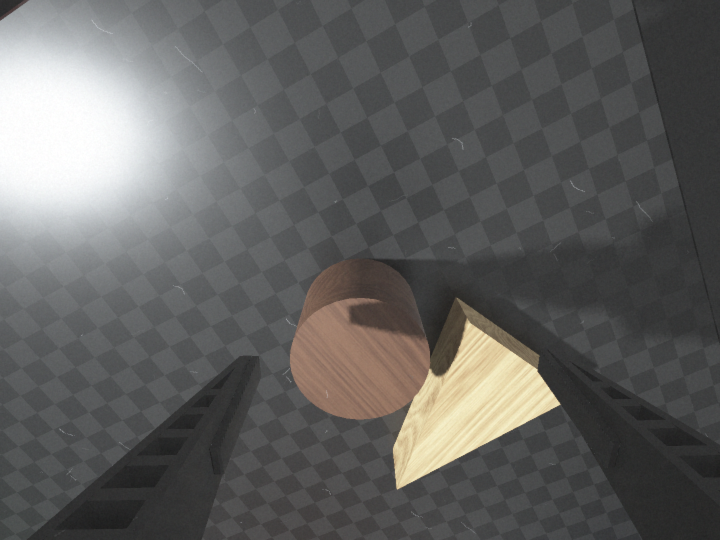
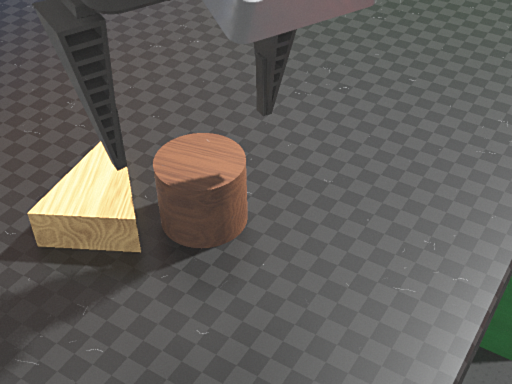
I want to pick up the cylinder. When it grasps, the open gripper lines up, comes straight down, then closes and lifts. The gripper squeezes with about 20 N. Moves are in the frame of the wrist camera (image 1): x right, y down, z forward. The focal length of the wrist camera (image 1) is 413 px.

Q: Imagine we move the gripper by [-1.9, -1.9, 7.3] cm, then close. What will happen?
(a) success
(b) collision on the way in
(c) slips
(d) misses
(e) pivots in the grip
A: a
